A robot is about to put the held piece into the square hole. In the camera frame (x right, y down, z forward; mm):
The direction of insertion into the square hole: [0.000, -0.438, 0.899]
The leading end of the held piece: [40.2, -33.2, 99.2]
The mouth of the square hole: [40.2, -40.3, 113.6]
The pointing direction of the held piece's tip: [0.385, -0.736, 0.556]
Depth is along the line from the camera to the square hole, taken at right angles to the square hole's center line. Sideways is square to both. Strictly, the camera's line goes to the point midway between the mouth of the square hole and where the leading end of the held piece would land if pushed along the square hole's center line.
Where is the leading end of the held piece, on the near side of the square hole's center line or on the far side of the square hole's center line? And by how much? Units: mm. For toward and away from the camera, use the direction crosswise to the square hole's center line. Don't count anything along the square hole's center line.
0.0 mm
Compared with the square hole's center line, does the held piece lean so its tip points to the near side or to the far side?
Far side
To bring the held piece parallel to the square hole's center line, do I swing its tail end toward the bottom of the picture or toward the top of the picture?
Up
